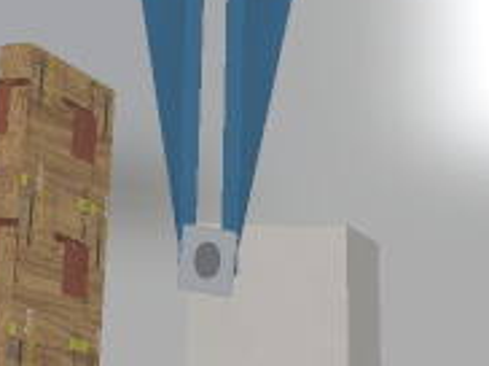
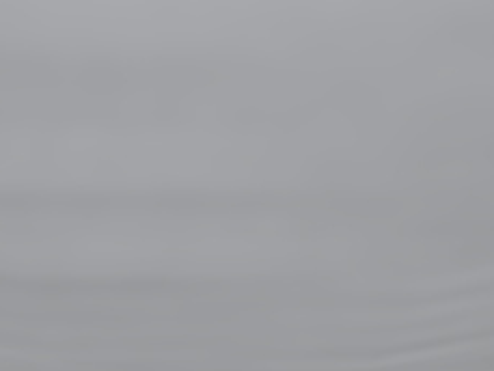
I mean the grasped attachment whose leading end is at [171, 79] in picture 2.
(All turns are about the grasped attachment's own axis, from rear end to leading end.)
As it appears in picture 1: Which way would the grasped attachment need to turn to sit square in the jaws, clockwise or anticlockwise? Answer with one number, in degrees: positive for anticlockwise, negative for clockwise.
4
